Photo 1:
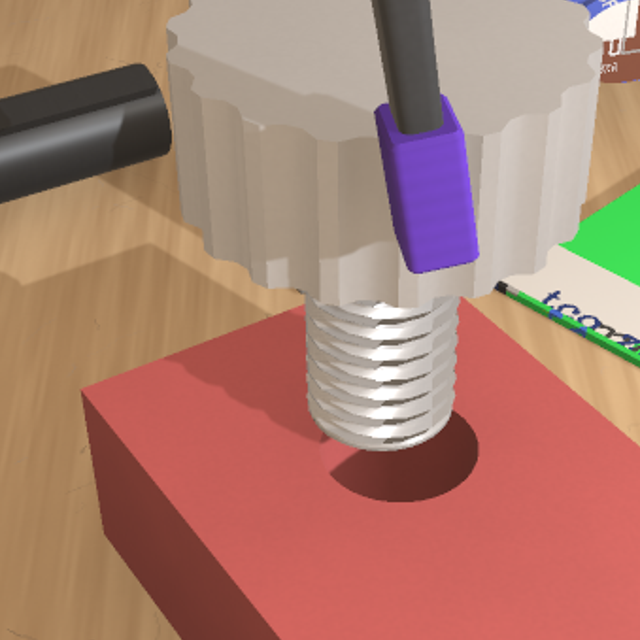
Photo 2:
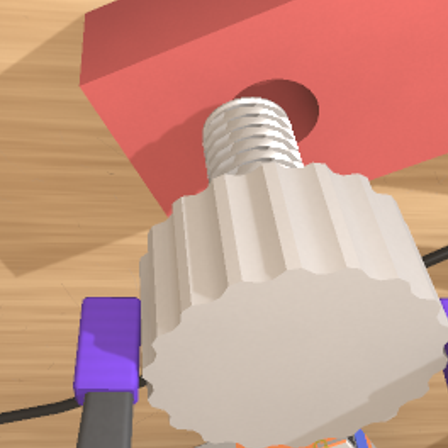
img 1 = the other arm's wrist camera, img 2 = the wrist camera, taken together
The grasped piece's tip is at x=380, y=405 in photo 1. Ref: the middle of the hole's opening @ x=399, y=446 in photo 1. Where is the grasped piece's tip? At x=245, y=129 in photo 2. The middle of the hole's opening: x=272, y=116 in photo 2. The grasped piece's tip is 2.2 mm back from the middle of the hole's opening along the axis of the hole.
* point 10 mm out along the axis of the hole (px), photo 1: x=400, y=388
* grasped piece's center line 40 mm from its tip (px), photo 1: x=383, y=143
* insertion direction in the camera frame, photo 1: [-0.03, 0.76, 0.65]
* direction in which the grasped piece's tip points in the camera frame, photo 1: [-0.03, 0.76, 0.65]
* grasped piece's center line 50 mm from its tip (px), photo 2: x=292, y=344
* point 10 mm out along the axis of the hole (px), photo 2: x=280, y=148
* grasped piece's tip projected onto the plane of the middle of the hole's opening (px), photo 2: x=244, y=122
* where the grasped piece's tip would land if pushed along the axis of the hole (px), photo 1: x=380, y=417

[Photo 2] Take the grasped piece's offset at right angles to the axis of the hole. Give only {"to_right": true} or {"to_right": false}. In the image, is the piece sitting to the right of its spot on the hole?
{"to_right": false}

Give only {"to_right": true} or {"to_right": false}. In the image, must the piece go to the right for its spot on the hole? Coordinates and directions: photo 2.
{"to_right": true}

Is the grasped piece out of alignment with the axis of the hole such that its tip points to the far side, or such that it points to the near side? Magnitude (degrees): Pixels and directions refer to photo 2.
0°
